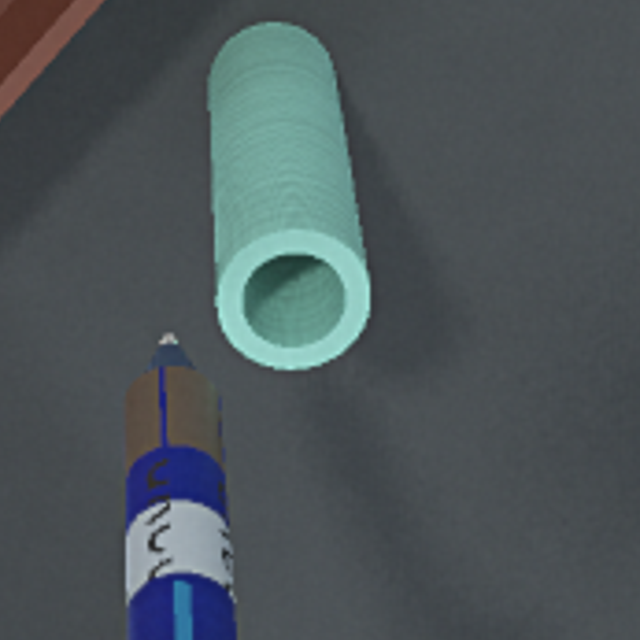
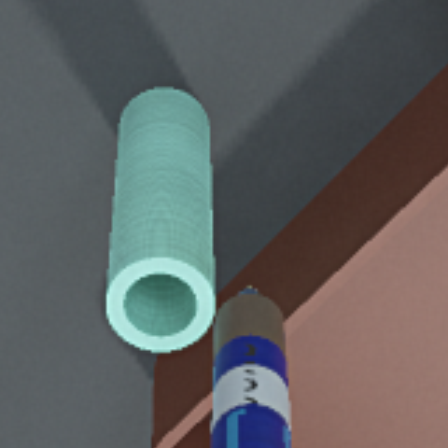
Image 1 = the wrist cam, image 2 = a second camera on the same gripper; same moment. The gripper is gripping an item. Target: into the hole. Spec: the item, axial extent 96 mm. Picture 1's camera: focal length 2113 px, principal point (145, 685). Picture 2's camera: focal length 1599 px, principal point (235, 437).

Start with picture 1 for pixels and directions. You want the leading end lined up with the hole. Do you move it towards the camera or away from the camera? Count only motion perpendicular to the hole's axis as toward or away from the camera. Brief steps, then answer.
Picture 1: leading end at (169, 337), hole at (293, 300)
Picture 2: leading end at (249, 289), hole at (160, 305)
Let g be the gap along the axis, d the offset away from picture 1's camera, and s the offset to the right in picture 1
s ≈ -13.7 mm
In picture 1 it looks 2.4 mm out along the axis: 0.45 g + 0.89 d + 0.06 s = 2.4
In picture 2 it looks -2.8 mm out along the axis: 0.52 g - 0.85 d + 0.1 s = -2.8
Solving: g = 1.7 mm, d = 2.7 mm
So: towards
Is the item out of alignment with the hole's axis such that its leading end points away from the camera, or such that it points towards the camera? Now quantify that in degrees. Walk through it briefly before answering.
If it were straight, the item would be seen about 28° from end-on
It's seen about 34° from end-on
Its back end leans 34 - 28 = 6° away from the camera, so its leading end points towards the camera
So: 6° towards
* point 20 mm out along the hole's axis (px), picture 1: (302, 391)
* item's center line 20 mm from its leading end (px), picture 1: (173, 448)
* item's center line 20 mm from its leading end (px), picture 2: (249, 348)
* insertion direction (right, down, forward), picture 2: [-0.03, -0.58, 0.81]
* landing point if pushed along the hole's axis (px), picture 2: (248, 283)
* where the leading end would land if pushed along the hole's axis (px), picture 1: (169, 330)
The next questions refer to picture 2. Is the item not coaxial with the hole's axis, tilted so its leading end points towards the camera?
no
